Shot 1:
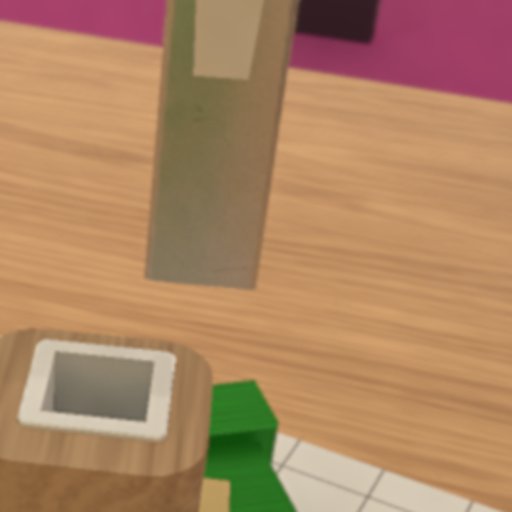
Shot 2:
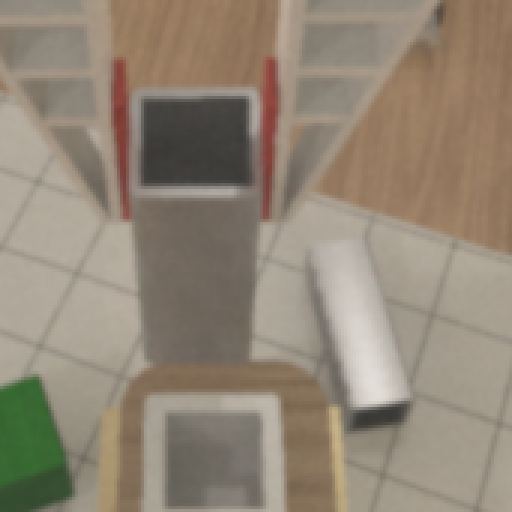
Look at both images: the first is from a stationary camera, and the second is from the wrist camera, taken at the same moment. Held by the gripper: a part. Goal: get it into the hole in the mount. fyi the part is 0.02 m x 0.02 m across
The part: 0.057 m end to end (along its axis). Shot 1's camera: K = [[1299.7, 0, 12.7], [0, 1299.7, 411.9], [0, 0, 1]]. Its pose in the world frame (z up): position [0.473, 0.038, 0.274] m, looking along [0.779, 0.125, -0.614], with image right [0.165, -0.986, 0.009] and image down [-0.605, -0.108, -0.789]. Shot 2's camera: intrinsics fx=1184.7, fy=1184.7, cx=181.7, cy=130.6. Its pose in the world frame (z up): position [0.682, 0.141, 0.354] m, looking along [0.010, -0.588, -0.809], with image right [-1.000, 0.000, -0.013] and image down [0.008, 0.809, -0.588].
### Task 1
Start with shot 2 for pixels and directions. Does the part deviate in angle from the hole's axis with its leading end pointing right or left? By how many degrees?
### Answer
0.0 degrees

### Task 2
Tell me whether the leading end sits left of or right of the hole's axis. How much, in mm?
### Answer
Left, 4 mm

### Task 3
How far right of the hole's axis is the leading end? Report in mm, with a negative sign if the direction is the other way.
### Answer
-4

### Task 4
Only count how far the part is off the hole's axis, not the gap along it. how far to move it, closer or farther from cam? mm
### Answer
closer, 17 mm

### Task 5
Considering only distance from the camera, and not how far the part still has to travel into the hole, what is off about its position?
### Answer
It is too far from the camera

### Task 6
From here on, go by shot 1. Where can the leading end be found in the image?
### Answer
[202, 256]

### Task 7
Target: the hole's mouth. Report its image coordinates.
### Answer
[99, 385]

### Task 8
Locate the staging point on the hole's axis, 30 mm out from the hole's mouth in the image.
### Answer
[107, 253]

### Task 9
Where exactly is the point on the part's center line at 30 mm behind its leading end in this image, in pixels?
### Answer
[219, 103]

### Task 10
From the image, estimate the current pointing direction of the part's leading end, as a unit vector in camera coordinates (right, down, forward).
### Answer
[-0.01, 0.79, 0.61]

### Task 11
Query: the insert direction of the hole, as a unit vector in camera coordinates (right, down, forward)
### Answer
[-0.01, 0.79, 0.61]

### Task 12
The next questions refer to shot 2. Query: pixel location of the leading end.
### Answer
[196, 315]

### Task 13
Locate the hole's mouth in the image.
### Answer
[213, 459]

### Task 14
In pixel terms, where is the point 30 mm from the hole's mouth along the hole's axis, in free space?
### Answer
[215, 398]

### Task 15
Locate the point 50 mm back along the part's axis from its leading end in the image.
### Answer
[195, 167]

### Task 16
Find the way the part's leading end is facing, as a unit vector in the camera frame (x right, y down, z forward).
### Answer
[0.01, 0.59, 0.81]

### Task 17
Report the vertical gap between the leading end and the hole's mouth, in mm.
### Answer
29 mm

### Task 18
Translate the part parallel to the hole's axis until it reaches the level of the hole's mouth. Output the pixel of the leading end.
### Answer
[197, 379]

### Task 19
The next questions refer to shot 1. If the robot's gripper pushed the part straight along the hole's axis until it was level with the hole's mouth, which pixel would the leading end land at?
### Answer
[187, 384]
